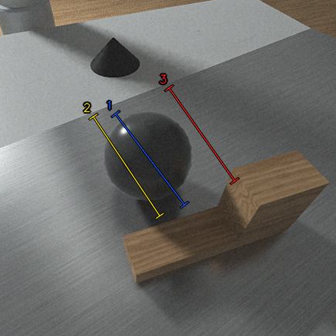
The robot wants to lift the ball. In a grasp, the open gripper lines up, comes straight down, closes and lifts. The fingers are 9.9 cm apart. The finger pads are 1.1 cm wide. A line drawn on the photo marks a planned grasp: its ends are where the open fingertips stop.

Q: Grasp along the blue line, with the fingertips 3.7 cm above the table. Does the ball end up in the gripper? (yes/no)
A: yes
